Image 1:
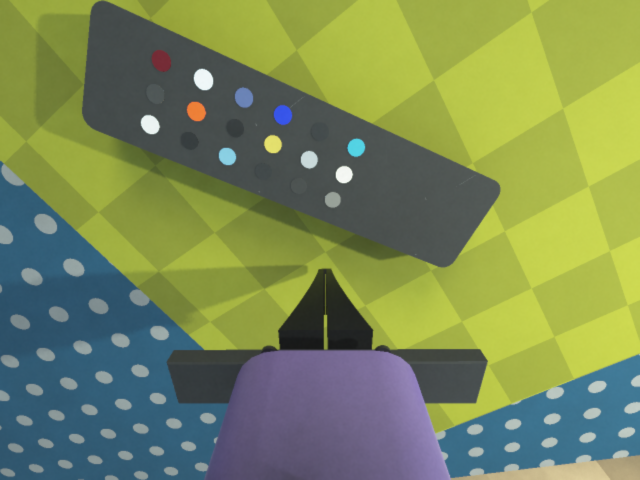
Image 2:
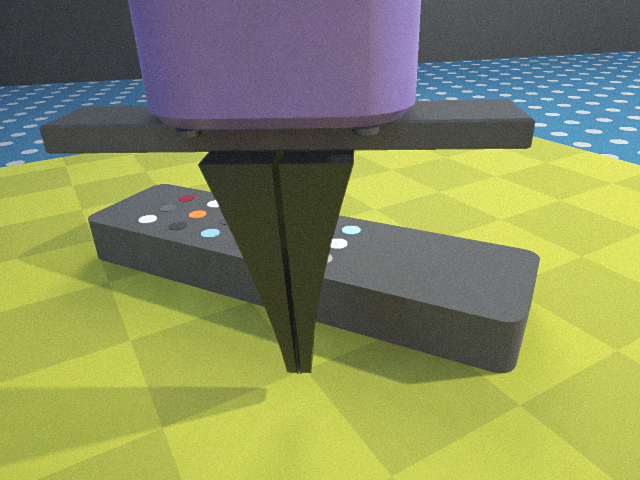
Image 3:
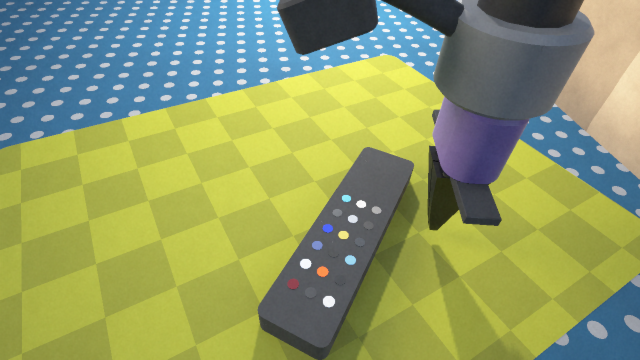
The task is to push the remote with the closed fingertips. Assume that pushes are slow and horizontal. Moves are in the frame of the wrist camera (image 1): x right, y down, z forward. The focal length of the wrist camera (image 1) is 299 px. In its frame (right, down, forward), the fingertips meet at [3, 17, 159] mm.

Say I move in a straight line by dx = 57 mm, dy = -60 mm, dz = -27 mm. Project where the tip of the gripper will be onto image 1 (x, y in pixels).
[455, 143]

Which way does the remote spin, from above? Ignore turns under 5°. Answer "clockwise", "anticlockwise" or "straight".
anticlockwise

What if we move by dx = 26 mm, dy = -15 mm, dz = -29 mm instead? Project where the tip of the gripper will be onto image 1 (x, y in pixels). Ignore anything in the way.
[386, 244]

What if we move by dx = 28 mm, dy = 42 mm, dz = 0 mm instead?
[378, 351]
